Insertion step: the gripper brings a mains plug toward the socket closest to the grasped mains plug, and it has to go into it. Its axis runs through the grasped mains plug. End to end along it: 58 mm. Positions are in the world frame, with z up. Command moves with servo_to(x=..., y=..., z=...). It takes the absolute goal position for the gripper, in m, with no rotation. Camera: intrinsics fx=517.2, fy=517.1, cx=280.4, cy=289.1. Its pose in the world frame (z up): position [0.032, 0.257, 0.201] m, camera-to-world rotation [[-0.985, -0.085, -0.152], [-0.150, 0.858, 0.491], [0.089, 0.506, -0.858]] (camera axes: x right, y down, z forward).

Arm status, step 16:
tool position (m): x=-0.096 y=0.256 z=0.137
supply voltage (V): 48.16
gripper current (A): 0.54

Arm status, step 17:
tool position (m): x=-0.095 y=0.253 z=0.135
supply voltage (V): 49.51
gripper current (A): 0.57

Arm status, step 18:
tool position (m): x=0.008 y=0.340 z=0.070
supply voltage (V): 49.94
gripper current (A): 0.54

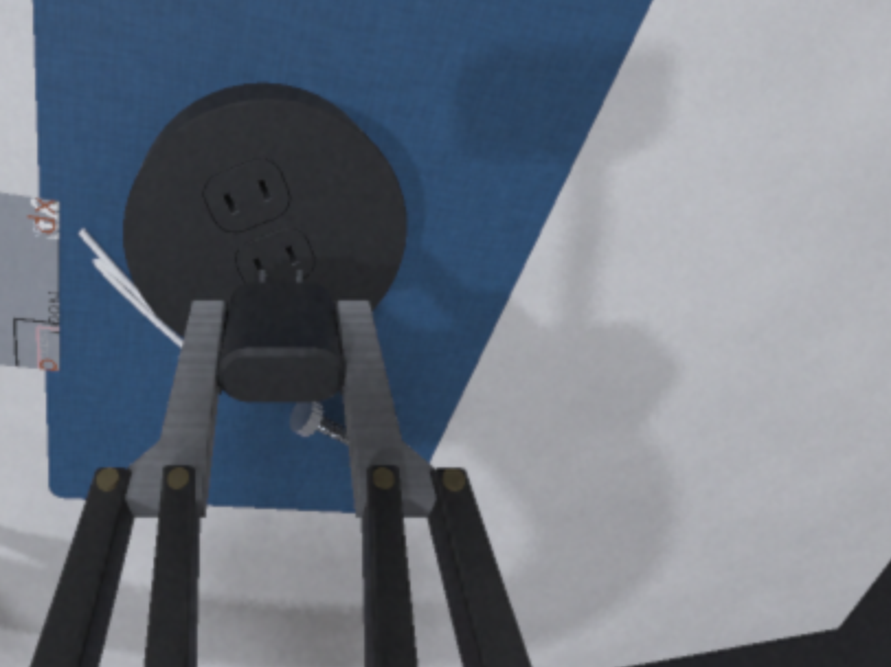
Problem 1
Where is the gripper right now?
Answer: x=0.008 y=0.340 z=0.070
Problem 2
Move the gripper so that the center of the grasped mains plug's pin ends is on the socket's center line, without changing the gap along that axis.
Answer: servo_to(x=0.009, y=0.339, z=0.070)
